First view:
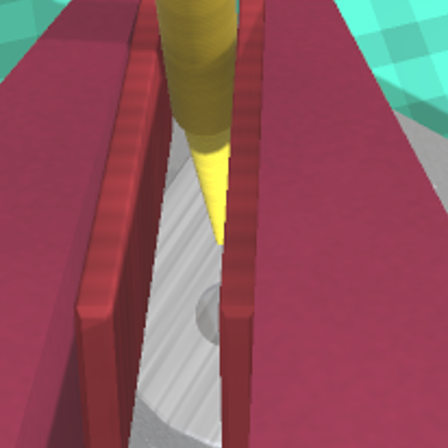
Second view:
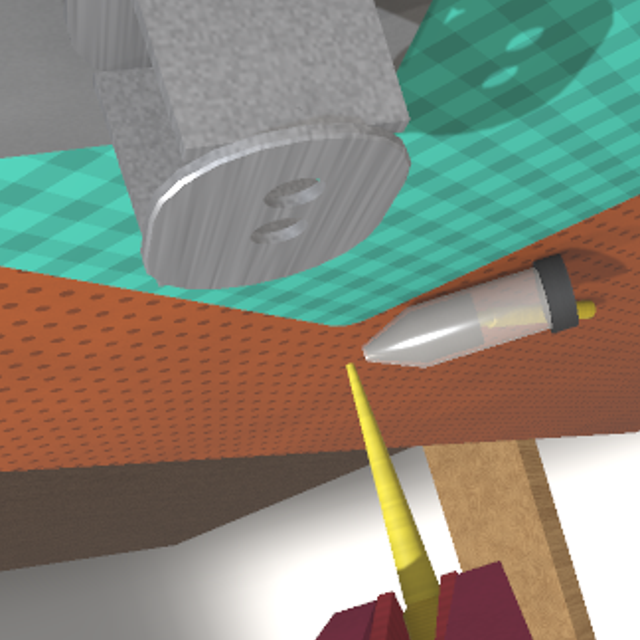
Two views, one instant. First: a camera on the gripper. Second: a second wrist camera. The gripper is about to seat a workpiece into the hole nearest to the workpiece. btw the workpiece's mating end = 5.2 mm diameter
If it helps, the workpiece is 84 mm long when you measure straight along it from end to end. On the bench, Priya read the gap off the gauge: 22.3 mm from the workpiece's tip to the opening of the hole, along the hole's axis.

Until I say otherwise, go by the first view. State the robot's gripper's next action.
It's lined up and straight, so guide it straight in.
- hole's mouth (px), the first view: (227, 313)
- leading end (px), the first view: (220, 240)
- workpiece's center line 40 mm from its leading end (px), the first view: (202, 63)
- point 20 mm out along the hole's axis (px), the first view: (221, 252)
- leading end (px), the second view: (350, 364)
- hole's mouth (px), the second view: (295, 193)
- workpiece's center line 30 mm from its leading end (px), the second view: (420, 588)
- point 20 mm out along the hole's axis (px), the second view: (343, 346)
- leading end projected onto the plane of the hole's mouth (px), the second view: (296, 194)
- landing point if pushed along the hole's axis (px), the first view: (227, 309)
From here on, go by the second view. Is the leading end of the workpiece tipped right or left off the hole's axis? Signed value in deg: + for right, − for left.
0
